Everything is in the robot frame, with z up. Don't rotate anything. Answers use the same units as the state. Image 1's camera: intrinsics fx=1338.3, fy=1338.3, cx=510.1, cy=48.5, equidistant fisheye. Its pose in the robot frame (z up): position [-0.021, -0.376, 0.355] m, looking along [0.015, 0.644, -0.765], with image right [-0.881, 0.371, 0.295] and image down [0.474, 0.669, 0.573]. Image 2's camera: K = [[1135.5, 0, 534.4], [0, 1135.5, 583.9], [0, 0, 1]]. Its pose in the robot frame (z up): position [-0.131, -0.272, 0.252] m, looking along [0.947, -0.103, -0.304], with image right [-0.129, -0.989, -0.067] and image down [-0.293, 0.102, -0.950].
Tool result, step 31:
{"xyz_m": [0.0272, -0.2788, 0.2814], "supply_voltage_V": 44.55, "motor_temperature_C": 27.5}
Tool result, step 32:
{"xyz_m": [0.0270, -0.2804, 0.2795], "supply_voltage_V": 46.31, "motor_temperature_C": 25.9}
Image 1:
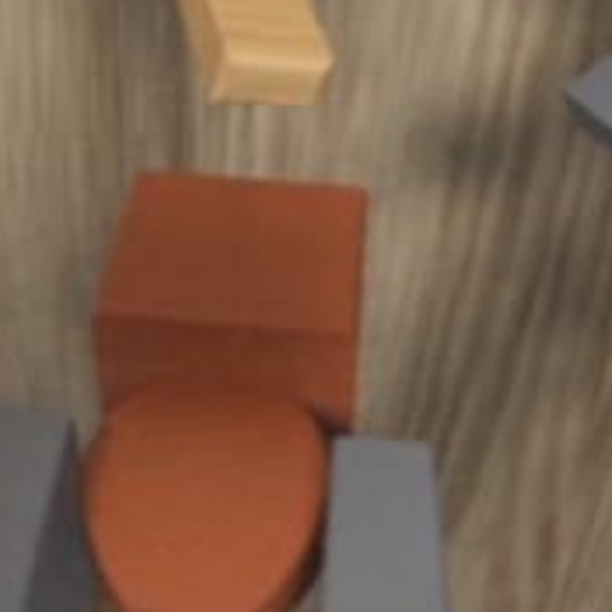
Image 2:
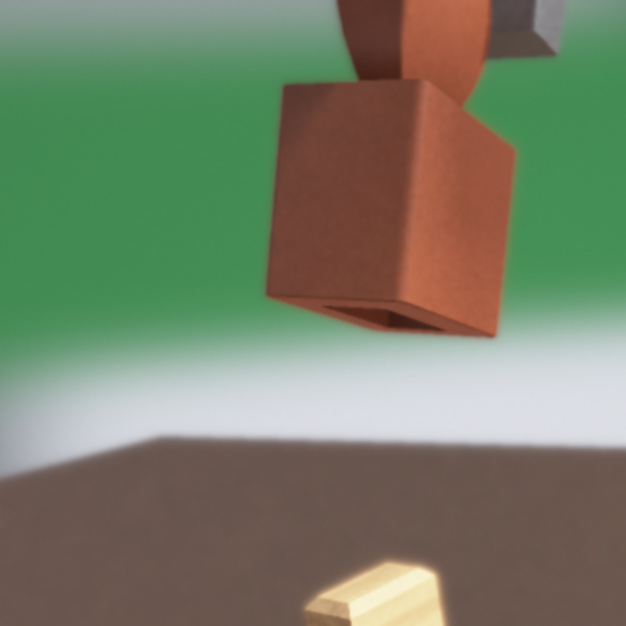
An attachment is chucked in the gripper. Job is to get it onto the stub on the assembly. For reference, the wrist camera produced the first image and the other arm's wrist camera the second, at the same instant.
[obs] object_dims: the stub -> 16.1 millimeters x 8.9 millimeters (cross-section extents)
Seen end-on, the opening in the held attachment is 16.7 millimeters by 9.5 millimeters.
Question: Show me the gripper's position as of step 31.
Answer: [0.0272, -0.2788, 0.2814]
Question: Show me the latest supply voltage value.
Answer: 46.31 V
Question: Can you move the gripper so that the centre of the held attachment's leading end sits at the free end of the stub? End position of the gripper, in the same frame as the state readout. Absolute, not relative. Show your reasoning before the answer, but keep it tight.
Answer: Now at [0.0270, -0.2804, 0.2795]
Move by [-0.0061, 0.0059, -0.0331]
x: 0.0270 - 0.0061 = 0.0209
y: -0.2804 + 0.0059 = -0.2745
z: 0.2795 - 0.0331 = 0.2464
Final answer: [0.0209, -0.2745, 0.2464]
